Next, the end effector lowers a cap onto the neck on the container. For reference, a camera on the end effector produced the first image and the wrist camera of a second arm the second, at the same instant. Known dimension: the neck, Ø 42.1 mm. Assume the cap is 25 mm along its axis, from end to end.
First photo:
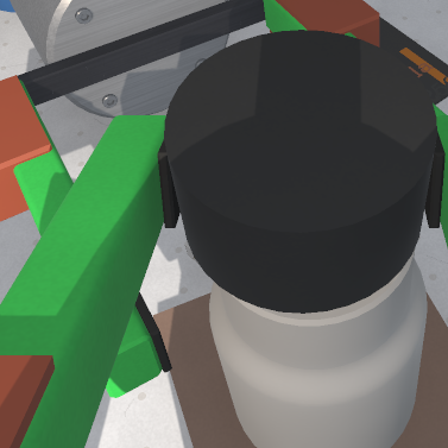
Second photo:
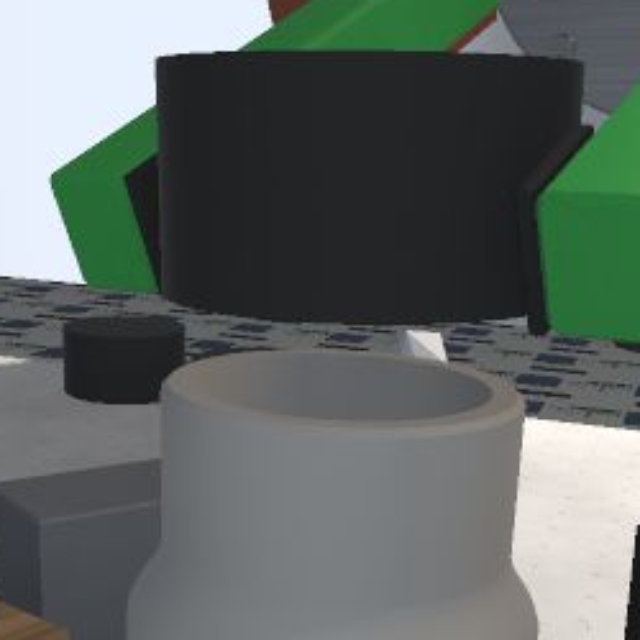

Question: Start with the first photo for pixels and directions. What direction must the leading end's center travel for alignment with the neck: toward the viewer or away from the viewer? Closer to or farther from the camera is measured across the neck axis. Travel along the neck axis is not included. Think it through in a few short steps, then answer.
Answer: The first photo: leading end at [303, 205], neck at [312, 228]
The second photo: leading end at [364, 294], neck at [343, 383]
Let g be the gap along the axis, d the offset away from the first photo's camera, and s the offset to the right in the first photo
s ≈ -1.4 mm
In the first photo it looks 4.5 mm out along the axis: 0.57 g + 0.82 d + 0.01 s = 4.5
In the second photo it looks 10.2 mm out along the axis: 0.98 g - 0.2 d + 0.1 s = 10.2
Solving: g = 10.2 mm, d = -1.6 mm
Final answer: Away
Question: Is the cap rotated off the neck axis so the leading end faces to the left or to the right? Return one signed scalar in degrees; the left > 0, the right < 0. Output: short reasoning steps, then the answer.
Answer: Leading end at [303, 205]
20 mm back along its center line: [301, 137]
If it were straight, that would be at [297, 137]
The difference has a component of 4.3 px to the right
At about 5.78 px/mm, that's 4.3 / 5.78 = 0.7 mm
Its top leans asin(0.7 / 20) = 2° that way, so its leading end points to the left
Final answer: 2
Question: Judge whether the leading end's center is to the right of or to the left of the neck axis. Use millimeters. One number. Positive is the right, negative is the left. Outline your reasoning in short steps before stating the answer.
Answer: Leading end at [303, 205], neck at [312, 228]
Gap along the axis ≈ 10.3 mm
Pushed straight on, it lands at [306, 235]
Its miss has a component of 6.9 px to the left
Scale that way ≈ 4.92 px/mm
Offset = 6.9 / 4.92 = 1.4 mm
Final answer: -1.4
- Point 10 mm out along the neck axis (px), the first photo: [310, 199]
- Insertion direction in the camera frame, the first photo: [0.04, 0.69, 0.73]
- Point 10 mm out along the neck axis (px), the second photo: [347, 297]
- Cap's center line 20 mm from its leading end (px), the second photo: [368, 109]
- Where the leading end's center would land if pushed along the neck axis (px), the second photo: [360, 383]
